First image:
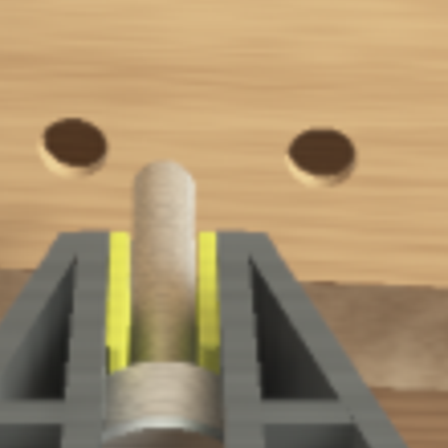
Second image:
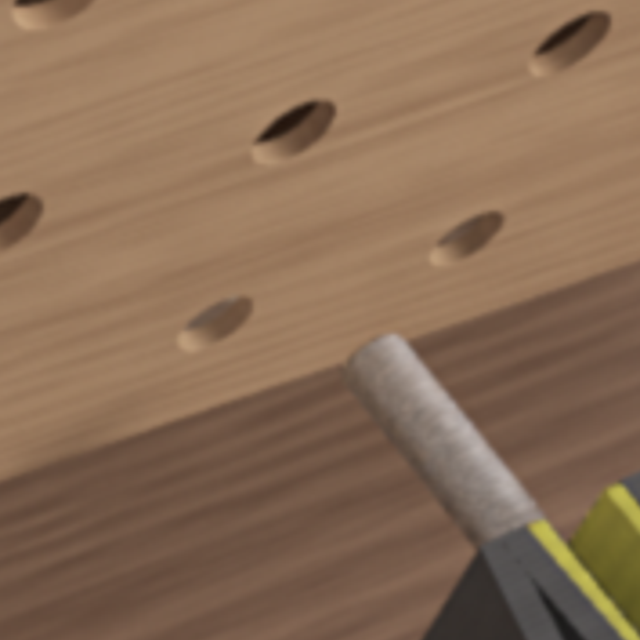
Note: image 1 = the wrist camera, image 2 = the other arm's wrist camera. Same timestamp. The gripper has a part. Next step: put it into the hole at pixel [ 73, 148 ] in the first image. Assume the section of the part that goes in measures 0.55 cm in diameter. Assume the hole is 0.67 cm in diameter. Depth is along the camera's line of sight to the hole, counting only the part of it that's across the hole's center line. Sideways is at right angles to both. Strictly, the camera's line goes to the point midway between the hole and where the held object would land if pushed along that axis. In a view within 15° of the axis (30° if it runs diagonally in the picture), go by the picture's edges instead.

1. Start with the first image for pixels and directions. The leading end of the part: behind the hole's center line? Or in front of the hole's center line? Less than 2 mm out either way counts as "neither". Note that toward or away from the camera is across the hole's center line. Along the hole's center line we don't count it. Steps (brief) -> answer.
The first image: leading end at x=162, y=184, hole at x=73, y=148
The second image: leading end at x=367, y=354, hole at x=216, y=323
Let g be the gap along the axis, d the offset away from the first image's camera, and s the offset to the right in the first image
s ≈ 8.7 mm
In the first image it looks 1.4 mm out along the axis: 0.53 g + 0.85 d - 0.04 s = 1.4
In the second image it looks 8.3 mm out along the axis: 0.91 g + 0.32 d + 0.26 s = 8.3
Solving: g = 7.6 mm, d = -2.7 mm
Final answer: In front
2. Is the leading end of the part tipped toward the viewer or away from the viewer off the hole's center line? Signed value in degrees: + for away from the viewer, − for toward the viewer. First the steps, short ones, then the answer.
If it were straight, the part would be seen about 33° from end-on
It's seen about 32° from end-on
Its rear end leans 33 - 32 = 1° toward the viewer, so its leading end points away from the viewer
Final answer: 1
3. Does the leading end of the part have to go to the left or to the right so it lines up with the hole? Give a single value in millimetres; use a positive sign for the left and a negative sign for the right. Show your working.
Leading end at x=162, y=184, hole at x=73, y=148
Gap along the axis ≈ 7.5 mm
Pushed straight in, it lands at x=168, y=141
Its miss has a component of 92.3 px to the right
Scale that way ≈ 10.54 px/mm
Offset = 92.3 / 10.54 = 8.8 mm
Final answer: 8.8
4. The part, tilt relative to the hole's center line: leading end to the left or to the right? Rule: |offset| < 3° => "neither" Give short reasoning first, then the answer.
Leading end at x=162, y=184
30 mm back along its center line: x=162, y=391
If it were straight, that would be at x=134, y=393
The difference has a component of 27.4 px to the right
At about 13.0 px/mm, that's 27.4 / 13.0 = 2.1 mm
Its rear end leans asin(2.1 / 30) = 4° that way, so its leading end points to the left
Final answer: Left
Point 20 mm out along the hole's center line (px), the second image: x=348, y=527
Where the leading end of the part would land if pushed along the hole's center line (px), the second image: x=318, y=282
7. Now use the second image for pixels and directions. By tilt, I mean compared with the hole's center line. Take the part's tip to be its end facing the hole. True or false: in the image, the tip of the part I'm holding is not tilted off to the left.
False
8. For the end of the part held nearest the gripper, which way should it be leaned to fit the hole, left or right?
left
